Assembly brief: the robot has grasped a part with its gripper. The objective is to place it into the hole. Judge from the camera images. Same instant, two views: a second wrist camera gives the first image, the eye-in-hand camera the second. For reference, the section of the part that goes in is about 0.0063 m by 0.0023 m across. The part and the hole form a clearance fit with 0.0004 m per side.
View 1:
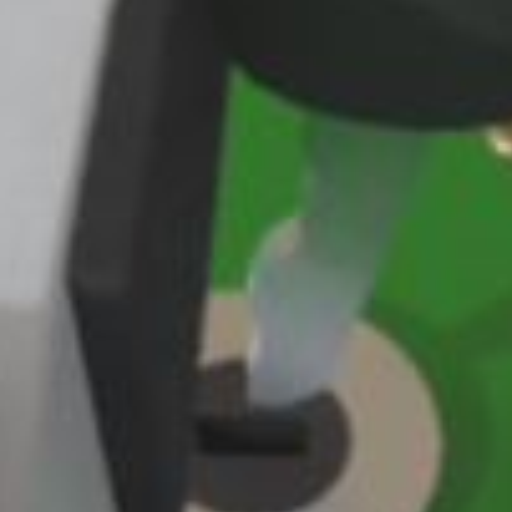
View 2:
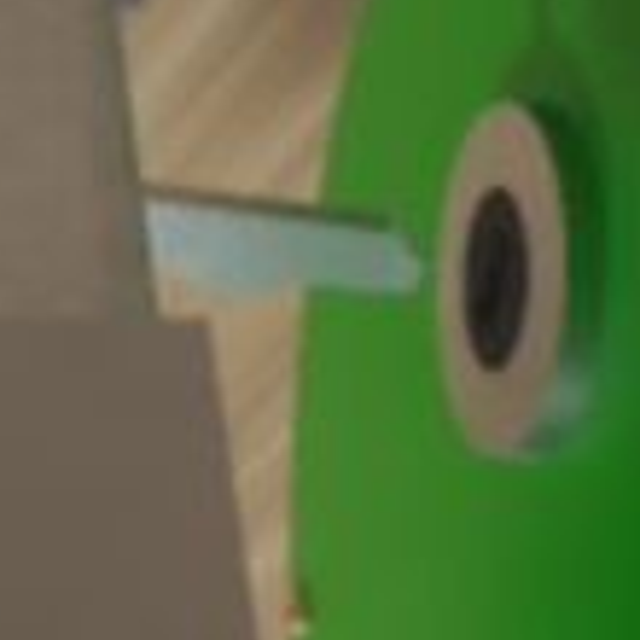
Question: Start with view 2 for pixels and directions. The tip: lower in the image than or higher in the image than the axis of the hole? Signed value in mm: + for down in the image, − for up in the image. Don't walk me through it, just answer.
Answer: -0.5
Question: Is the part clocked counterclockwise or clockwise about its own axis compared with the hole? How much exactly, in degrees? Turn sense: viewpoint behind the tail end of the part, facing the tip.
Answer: 2 degrees clockwise
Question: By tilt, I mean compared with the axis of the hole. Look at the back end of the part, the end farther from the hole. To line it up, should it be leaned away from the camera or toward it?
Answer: Away
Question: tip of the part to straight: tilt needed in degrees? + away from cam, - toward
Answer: -10°
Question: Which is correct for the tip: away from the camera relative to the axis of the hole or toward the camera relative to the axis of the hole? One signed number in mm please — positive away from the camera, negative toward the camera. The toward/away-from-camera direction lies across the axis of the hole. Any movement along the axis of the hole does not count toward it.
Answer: -0.6
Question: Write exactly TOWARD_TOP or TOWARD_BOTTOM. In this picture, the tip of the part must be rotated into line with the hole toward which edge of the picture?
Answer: TOWARD_TOP
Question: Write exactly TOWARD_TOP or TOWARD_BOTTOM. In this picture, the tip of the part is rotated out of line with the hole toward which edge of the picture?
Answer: TOWARD_BOTTOM
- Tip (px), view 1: [265, 388]
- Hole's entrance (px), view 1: [252, 436]
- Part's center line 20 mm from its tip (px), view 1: [335, 201]
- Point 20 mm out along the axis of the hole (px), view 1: [254, 233]
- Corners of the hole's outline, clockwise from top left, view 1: [195, 415], [309, 418], [309, 458], [194, 454]
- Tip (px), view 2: [412, 268]
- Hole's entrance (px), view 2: [494, 279]
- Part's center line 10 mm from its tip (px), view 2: [270, 249]
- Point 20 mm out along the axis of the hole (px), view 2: [191, 268]
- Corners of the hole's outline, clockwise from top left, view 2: [500, 222], [513, 247], [488, 335], [476, 309]
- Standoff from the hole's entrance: 5.6 mm
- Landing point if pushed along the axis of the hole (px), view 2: [497, 271]
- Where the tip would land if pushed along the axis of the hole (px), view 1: [264, 439]
